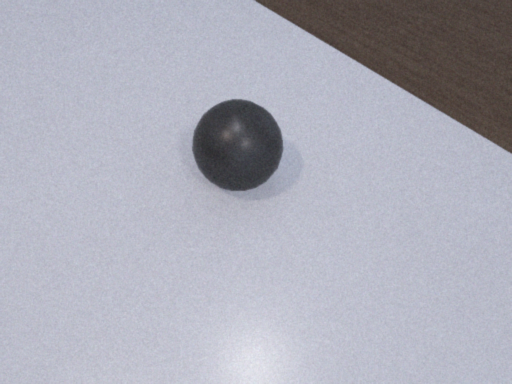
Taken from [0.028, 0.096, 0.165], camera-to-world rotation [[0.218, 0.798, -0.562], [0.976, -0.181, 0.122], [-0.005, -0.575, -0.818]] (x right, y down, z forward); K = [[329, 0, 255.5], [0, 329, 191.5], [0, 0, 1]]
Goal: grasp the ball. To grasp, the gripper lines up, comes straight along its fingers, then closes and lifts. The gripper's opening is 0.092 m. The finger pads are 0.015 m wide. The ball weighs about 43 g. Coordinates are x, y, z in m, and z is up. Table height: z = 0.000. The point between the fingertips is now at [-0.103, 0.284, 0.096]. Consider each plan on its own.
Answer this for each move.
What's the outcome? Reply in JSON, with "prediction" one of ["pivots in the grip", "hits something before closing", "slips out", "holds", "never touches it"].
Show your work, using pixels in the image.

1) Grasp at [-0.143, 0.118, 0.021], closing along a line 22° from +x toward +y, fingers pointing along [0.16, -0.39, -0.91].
Open fingertips: [199, 68] and [274, 146]
Their height above the table: 0.021 m
Way in: a finger hits the ball at [276, 125].
Answer: {"prediction": "hits something before closing"}

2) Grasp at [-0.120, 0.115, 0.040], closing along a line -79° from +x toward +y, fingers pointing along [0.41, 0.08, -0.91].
Open fingertips: [152, 127] and [303, 83]
Their height above the table: 0.040 m
Way in: clear.
The fingers overlap it by 0.004 m from their tips.
They meet a corner or a slope.
That's too steep for friction to hold.
Answer: {"prediction": "slips out"}
